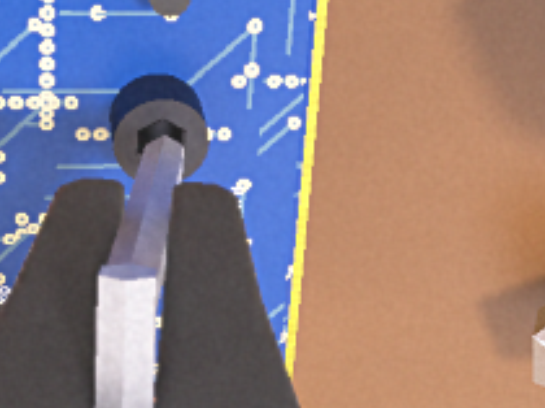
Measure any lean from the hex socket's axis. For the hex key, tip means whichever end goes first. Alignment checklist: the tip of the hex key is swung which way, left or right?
right
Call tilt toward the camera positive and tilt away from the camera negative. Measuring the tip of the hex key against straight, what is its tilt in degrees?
-17.4°
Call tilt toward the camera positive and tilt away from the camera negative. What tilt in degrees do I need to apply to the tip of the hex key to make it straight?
+17.4°
